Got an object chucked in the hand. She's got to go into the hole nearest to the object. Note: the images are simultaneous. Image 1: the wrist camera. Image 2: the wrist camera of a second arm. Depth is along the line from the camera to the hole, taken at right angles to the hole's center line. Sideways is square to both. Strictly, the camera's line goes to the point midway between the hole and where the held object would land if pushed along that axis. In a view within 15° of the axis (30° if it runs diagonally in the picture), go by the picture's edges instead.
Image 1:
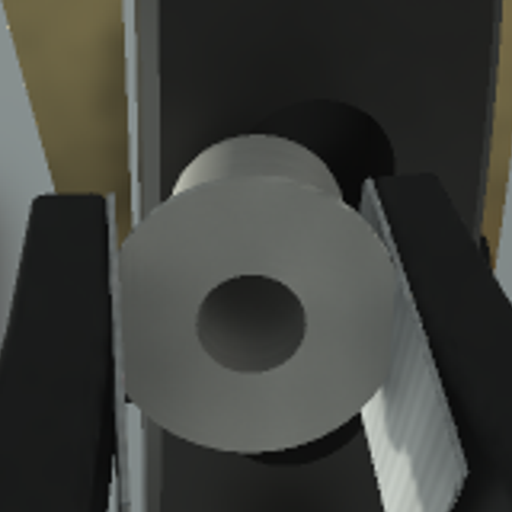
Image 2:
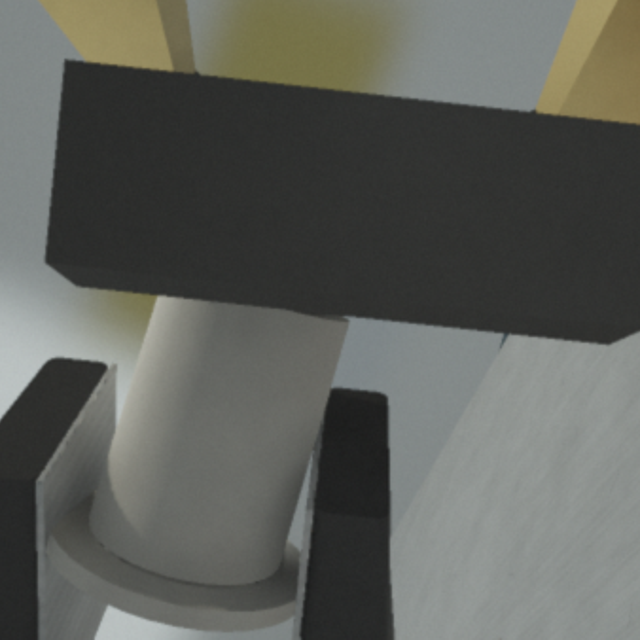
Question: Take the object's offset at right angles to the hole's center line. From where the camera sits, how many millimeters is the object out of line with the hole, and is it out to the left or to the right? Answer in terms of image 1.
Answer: 8.8 mm, to the left
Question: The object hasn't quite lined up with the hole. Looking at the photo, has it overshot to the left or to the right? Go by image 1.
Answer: It has overshot to the left.
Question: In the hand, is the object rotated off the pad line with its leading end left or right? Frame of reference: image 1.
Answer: right
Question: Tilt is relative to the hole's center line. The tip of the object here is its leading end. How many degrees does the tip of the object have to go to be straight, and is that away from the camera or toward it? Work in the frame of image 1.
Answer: 11°, toward the camera
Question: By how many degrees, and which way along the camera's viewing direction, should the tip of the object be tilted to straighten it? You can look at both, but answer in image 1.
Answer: 11° toward the camera
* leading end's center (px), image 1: [256, 219]
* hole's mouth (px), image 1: [312, 180]
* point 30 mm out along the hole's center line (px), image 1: [368, 295]
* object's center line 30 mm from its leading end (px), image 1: [251, 317]
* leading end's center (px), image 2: [259, 294]
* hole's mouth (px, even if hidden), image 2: [331, 268]
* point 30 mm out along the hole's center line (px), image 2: [303, 519]
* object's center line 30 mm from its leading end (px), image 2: [185, 542]
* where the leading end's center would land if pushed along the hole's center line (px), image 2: [263, 257]
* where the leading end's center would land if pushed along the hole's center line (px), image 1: [251, 204]
